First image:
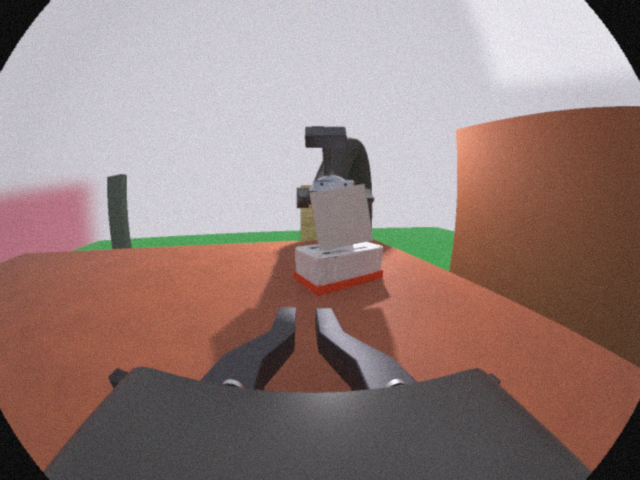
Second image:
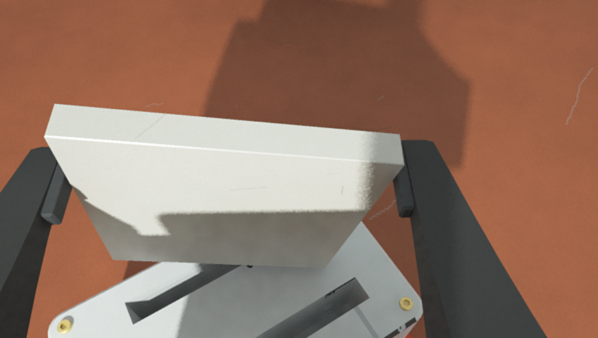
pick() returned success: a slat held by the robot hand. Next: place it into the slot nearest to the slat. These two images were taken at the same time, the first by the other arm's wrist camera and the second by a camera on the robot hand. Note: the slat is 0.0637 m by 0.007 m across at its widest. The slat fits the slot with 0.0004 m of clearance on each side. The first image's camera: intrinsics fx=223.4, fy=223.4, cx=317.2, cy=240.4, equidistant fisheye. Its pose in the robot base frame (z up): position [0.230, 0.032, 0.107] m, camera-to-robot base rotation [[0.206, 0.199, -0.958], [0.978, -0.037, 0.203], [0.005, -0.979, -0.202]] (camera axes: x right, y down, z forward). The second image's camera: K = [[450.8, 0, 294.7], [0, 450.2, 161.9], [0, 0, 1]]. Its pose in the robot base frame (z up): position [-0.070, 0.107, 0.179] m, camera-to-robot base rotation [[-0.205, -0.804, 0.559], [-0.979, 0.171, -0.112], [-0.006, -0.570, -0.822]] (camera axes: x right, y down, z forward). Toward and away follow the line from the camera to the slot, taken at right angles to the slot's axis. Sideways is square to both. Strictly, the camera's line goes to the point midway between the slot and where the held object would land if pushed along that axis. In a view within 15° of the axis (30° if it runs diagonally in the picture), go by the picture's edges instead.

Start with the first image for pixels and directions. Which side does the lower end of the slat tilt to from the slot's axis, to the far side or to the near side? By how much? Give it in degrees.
near side, 3°
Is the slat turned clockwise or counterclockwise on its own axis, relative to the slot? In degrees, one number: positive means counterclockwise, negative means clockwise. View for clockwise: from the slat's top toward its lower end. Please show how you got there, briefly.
Across its lower end, its midline runs from (319, 250) to (372, 240)
Matched to the slot, that would run from (323, 251) to (366, 239)
So it's rolled about 30° clockwise
Answer: -30
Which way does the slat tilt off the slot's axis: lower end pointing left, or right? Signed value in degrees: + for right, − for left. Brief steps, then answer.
Lower end at (346, 245)
50 mm back along its center line: (339, 202)
If it were straight, that would be at (347, 202)
The difference has a component of 8.1 px left
At about 0.87 px/mm, that's 8.1 / 0.87 = 9.3 mm
Its top leans asin(9.3 / 50) = 11° that way, so its lower end points right
Answer: 11
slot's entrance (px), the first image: (346, 250)
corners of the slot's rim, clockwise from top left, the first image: (321, 253), (364, 246), (368, 247), (325, 254)
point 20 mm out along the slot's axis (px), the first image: (346, 233)
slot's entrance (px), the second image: (225, 260)
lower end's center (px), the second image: (223, 253)
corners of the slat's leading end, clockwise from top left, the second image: (117, 237), (323, 247), (324, 268), (113, 260)
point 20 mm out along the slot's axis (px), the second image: (216, 233)
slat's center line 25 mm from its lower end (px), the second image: (226, 222)
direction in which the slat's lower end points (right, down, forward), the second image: [-0.17, 0.49, 0.85]
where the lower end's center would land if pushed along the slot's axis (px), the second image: (225, 260)
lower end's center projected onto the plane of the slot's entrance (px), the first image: (346, 250)
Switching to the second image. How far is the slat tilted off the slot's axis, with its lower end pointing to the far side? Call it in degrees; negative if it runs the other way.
8
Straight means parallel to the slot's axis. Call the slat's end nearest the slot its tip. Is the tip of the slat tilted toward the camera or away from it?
away
